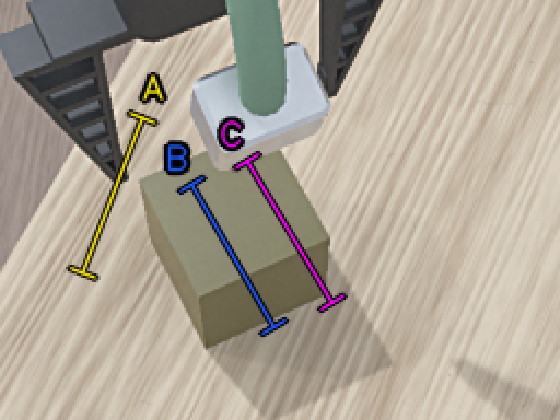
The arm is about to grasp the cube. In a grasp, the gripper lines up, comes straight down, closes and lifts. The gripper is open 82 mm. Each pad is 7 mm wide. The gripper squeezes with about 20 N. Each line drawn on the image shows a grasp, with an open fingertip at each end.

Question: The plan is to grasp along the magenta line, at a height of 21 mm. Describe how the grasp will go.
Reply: It's held firmly, and lifts cleanly.
